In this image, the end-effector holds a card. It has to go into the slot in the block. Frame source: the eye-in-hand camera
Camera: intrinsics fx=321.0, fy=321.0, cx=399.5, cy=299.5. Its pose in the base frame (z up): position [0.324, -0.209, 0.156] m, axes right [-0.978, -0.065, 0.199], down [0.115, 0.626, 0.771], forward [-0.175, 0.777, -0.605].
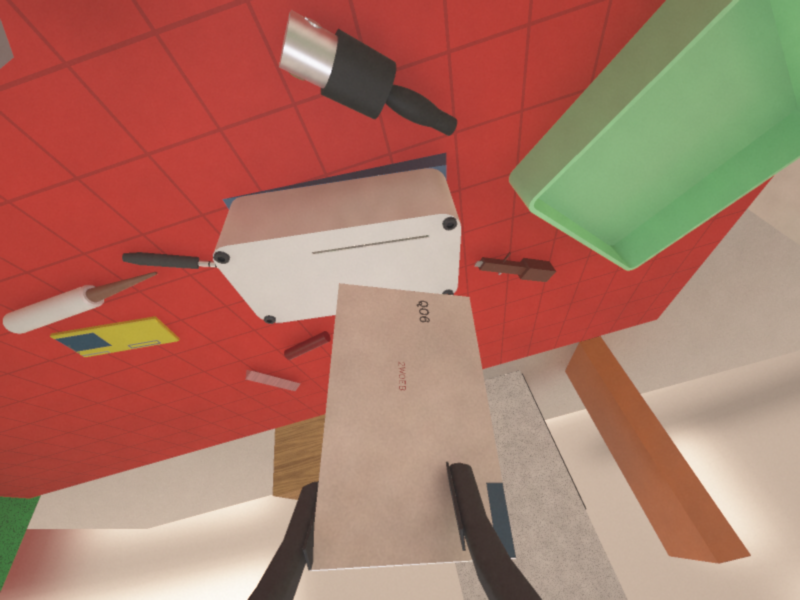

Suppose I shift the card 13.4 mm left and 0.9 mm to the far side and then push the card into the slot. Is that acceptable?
Not yet. Swing the card's rear end 4.4° right and 3.1° to the near side, pivoting on its tip. Twist it 18.0° counterclockwise, as seen from its rear end. Then make that move, and guide it straight in.

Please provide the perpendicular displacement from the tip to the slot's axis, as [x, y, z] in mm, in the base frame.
[13.1, 2.3, -1.3]

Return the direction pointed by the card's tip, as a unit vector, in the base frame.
[-0.17, -0.08, -0.98]

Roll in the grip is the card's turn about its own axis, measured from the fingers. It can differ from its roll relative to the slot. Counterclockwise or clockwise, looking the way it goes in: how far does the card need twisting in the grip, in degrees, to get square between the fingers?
counterclockwise, 17.9 degrees

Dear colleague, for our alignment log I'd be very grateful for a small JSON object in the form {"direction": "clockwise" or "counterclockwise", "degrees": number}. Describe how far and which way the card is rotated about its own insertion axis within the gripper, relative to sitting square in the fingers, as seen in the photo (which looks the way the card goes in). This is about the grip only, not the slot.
{"direction": "clockwise", "degrees": 17.9}

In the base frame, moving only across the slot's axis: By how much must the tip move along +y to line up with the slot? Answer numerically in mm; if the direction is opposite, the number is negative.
2.3
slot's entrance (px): (370, 245)
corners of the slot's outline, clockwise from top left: (314, 252), (426, 235), (426, 237), (315, 254)
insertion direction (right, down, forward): [-0.10, -0.79, 0.61]
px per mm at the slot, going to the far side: 1.6
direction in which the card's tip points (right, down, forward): [-0.03, -0.83, 0.56]
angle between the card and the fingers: 43.1°
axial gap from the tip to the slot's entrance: 29.9 mm
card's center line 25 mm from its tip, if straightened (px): (414, 344)
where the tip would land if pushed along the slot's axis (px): (399, 240)
